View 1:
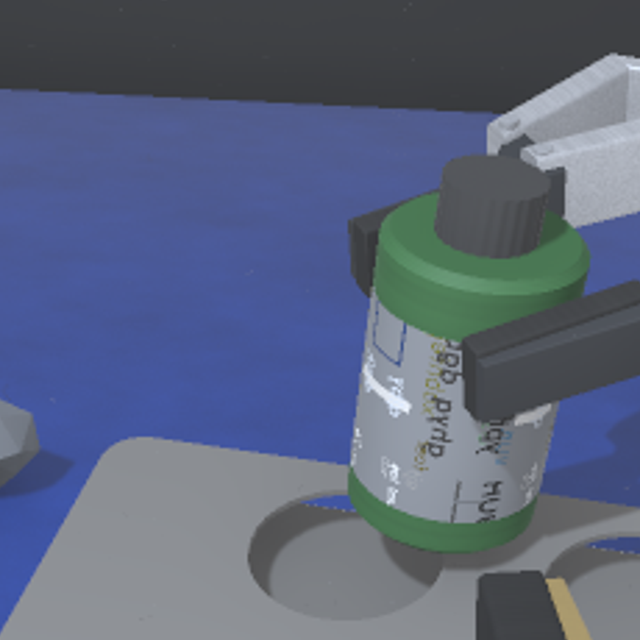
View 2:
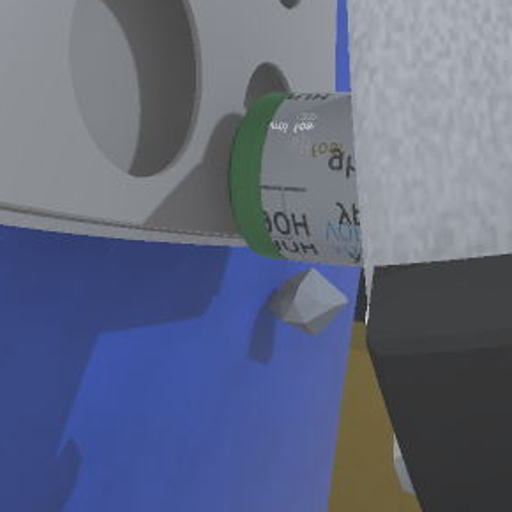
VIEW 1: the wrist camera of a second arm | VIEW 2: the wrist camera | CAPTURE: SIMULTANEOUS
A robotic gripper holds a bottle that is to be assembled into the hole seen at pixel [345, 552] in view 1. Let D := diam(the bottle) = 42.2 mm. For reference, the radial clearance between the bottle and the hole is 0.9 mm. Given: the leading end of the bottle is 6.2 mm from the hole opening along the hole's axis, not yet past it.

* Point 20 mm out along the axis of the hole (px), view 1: (345, 482)
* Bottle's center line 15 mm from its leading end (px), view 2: (320, 177)
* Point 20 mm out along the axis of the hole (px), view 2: (337, 131)
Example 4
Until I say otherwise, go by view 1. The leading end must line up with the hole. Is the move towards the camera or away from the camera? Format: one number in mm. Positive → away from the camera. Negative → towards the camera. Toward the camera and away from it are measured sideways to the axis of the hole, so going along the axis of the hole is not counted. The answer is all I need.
-11
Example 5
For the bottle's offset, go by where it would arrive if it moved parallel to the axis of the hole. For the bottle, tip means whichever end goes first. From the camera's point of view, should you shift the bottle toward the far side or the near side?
The near side
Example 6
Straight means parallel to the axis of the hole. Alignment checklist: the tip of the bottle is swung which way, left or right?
left
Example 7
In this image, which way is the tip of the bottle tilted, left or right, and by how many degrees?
Left, 6.0 degrees
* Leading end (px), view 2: (268, 175)
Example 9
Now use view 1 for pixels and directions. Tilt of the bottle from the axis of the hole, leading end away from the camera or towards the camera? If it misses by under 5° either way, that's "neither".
neither
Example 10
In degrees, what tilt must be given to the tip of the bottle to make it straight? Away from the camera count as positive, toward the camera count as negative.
+3.9°
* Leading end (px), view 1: (439, 501)
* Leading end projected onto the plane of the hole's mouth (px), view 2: (246, 175)
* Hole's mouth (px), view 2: (274, 135)
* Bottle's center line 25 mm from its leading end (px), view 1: (456, 407)
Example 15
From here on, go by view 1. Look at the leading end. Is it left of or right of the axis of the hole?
Right
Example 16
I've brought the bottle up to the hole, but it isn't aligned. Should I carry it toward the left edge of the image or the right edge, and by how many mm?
The left edge, 21 mm
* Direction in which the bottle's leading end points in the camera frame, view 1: [-0.08, 0.77, 0.63]
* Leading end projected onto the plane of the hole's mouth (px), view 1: (438, 522)
